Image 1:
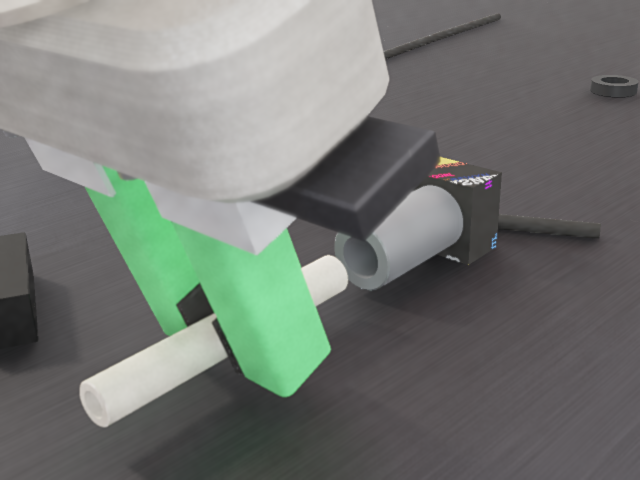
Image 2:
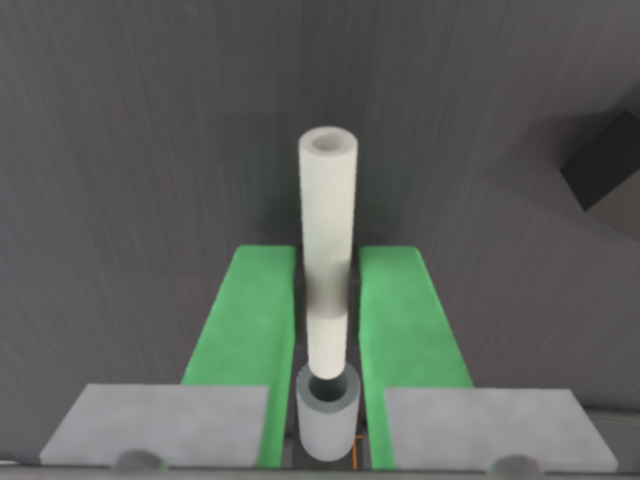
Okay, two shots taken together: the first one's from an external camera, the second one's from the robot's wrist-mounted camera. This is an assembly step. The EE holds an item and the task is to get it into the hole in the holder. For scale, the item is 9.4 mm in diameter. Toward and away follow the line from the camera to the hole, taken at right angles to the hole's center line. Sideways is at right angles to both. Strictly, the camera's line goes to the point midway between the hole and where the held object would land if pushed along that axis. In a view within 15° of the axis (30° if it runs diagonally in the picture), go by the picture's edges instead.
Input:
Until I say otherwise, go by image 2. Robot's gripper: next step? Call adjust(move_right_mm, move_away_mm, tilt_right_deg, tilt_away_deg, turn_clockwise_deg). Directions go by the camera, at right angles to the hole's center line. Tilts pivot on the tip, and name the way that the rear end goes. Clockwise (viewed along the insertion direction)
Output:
adjust(0.4, 0.0, 0, 0, 0)
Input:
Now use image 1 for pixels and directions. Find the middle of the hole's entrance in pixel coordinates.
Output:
(360, 257)
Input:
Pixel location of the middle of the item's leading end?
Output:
(332, 273)
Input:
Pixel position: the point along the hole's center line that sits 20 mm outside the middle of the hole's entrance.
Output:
(306, 286)
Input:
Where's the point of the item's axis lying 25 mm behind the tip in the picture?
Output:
(258, 314)
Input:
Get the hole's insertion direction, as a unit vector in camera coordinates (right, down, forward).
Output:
[0.67, -0.32, 0.67]
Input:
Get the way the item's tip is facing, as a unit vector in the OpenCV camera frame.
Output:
[0.67, -0.32, 0.67]
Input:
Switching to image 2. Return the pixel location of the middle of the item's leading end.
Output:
(326, 362)
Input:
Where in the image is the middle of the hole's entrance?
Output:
(328, 383)
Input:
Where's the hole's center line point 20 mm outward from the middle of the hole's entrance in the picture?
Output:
(328, 343)
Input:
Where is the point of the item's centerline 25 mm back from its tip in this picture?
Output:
(327, 304)
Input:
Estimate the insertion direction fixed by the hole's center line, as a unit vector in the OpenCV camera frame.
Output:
[0.01, 0.71, 0.70]
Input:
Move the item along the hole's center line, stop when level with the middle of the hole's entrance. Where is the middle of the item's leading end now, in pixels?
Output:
(326, 383)
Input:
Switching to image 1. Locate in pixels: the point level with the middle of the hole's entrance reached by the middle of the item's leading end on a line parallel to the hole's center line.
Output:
(361, 258)
